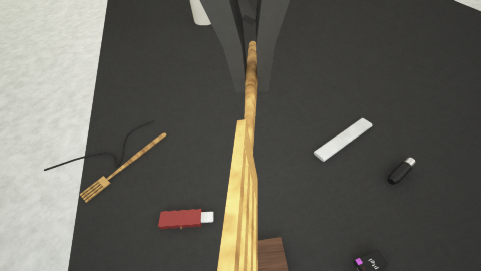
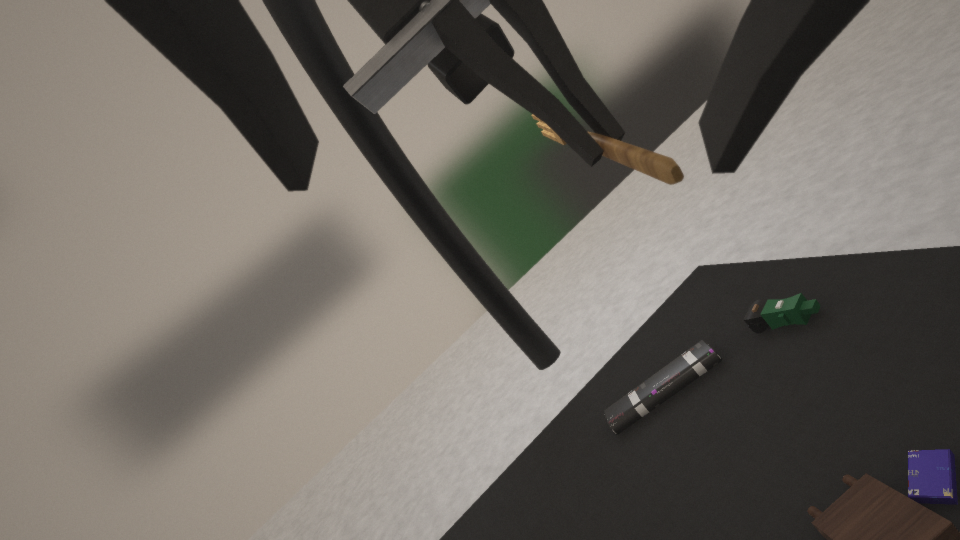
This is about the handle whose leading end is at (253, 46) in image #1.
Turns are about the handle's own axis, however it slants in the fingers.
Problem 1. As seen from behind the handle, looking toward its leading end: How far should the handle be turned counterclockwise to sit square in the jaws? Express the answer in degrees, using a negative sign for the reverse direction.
-6.6
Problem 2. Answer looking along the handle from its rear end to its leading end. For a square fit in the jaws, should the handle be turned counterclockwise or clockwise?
clockwise
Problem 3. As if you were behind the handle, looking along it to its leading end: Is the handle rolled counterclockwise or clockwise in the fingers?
counterclockwise
